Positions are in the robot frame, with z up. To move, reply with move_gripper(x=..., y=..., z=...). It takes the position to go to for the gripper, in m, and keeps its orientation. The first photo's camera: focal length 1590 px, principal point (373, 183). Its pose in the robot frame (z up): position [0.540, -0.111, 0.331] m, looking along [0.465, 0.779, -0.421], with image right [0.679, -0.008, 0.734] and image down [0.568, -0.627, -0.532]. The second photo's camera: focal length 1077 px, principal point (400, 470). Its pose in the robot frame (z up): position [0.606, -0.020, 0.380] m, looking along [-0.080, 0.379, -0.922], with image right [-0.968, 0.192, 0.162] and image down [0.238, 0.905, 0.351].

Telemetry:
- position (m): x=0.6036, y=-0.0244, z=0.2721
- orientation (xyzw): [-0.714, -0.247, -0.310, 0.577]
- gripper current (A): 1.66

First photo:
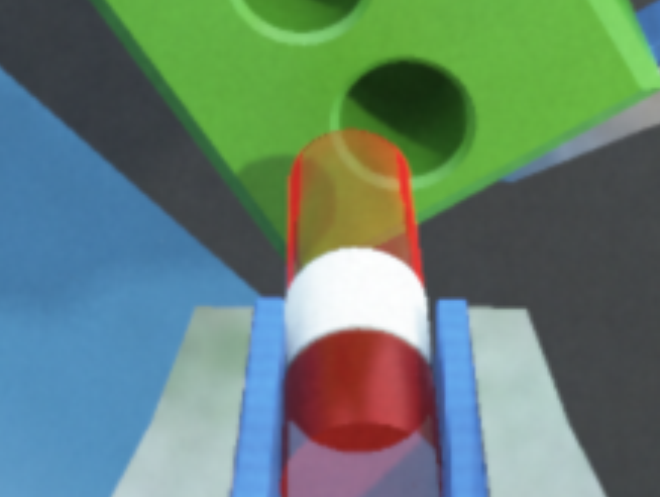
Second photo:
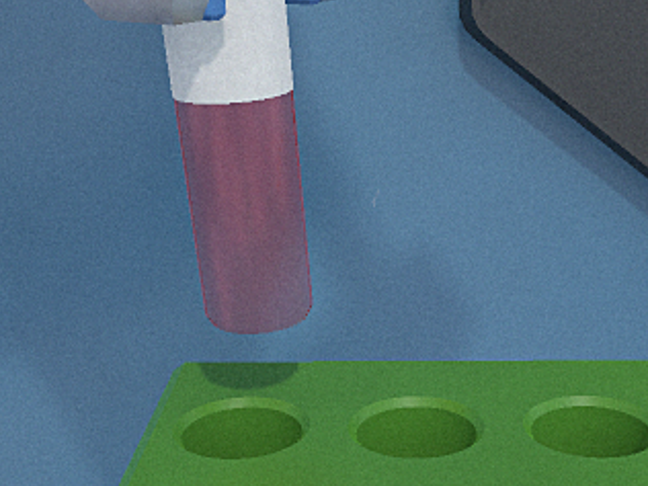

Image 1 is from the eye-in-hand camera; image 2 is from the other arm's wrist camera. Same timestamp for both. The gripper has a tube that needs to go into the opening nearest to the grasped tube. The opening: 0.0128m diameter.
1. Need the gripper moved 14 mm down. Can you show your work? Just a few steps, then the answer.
Now at x=0.6036, y=-0.0244, z=0.2721
Move by x=0.0000, y=0.0000, z=-0.0140
x: 0.6036 + 0.0000 = 0.6036
y: -0.0244 + 0.0000 = -0.0244
z: 0.2721 - 0.0140 = 0.2581
So: move_gripper(x=0.6036, y=-0.0244, z=0.2581)
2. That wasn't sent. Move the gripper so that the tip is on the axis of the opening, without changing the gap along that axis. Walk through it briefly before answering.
Now at x=0.6036, y=-0.0244, z=0.2721
Move by x=0.0030, y=0.0001, z=0.0043
x: 0.6036 + 0.0030 = 0.6066
y: -0.0244 + 0.0001 = -0.0243
z: 0.2721 + 0.0043 = 0.2764
So: move_gripper(x=0.6066, y=-0.0243, z=0.2764)
